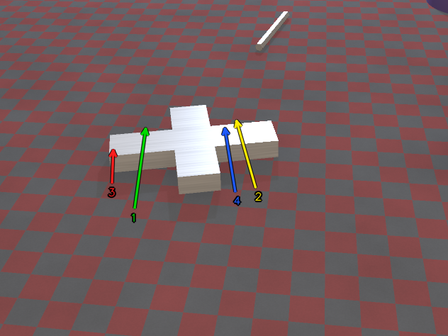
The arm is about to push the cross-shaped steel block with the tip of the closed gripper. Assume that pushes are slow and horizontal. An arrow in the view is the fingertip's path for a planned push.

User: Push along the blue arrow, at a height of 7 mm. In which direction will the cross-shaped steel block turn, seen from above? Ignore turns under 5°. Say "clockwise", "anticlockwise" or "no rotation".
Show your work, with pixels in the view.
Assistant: The push goes from (235, 191) to (224, 128).
In the view, it goes mostly up.
The center of mass is at (193, 145).
The push's line passes right of the center of mass.
Pushing up, right of the center of mass, turns it counterclockwise.
Answer: anticlockwise
